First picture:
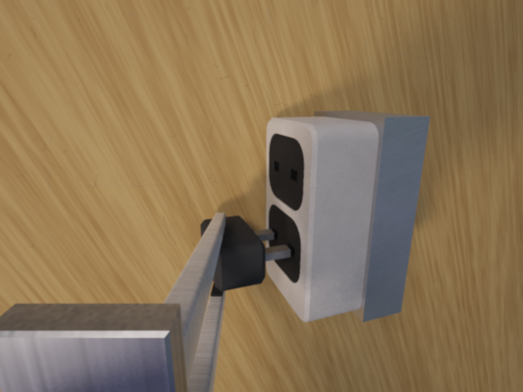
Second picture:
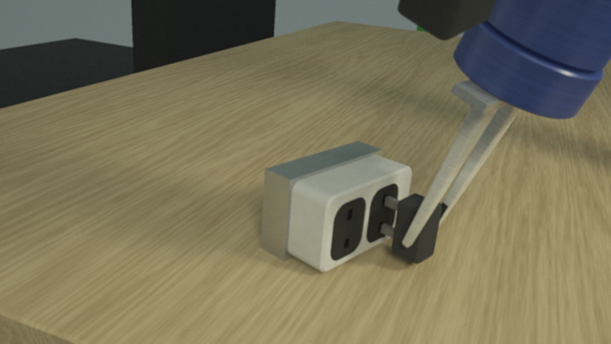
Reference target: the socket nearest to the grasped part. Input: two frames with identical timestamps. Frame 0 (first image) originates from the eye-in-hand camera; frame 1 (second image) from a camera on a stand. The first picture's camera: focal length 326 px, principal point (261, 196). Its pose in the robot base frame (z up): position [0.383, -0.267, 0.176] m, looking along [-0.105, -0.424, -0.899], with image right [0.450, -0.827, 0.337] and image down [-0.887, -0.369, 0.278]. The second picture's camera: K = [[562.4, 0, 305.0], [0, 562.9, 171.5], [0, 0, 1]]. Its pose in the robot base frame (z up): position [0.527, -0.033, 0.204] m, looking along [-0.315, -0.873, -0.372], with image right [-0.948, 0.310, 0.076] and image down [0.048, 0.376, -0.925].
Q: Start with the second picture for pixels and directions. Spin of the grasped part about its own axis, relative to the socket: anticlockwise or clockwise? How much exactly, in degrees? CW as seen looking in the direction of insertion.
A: 0.0°
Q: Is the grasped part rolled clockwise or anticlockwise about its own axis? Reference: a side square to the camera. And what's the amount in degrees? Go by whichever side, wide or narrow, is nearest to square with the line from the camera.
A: anticlockwise, 29.1°
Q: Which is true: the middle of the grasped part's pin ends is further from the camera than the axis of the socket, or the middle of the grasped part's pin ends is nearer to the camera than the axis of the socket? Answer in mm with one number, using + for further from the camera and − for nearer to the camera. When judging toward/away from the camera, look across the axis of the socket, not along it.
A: 0
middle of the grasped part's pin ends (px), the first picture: (280, 241)
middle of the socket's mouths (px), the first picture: (282, 241)
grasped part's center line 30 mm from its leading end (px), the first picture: (225, 250)
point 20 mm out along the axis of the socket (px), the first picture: (246, 247)
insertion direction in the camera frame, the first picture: [0.94, -0.10, 0.32]
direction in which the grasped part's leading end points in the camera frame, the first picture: [0.94, -0.10, 0.32]
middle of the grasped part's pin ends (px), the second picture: (384, 214)
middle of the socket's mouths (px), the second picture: (382, 213)
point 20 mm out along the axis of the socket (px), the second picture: (406, 223)
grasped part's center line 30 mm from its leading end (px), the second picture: (419, 229)
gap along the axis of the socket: 1 mm
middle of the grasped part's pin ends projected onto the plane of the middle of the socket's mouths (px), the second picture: (382, 213)
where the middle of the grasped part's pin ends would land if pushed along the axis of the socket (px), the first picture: (282, 241)
